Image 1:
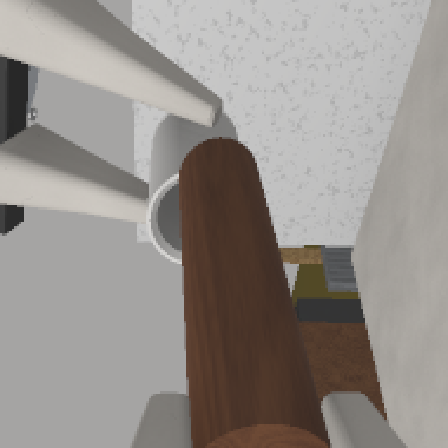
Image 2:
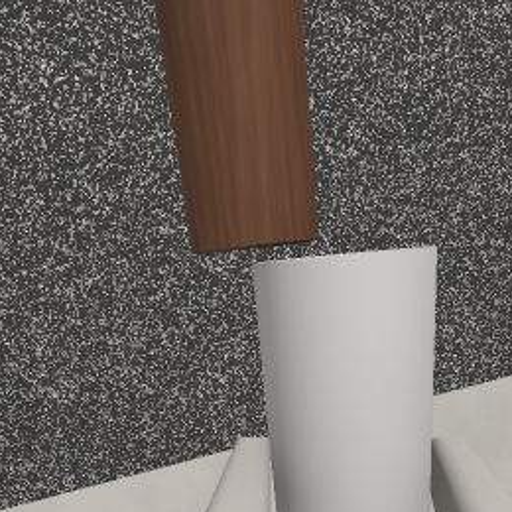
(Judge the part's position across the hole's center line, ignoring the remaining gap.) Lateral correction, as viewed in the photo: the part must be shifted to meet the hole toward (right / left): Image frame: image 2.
Right
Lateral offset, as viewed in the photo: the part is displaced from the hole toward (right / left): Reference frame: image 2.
Left
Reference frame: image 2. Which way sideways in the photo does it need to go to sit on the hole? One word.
right
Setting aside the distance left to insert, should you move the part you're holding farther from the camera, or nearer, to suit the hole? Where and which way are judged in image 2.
Nearer
